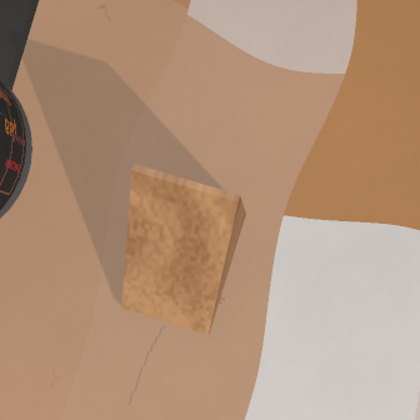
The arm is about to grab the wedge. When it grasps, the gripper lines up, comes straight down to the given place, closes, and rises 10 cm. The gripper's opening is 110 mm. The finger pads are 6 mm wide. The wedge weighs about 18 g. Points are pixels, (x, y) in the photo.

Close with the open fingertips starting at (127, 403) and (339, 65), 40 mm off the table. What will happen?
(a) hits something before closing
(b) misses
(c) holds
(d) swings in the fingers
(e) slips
b
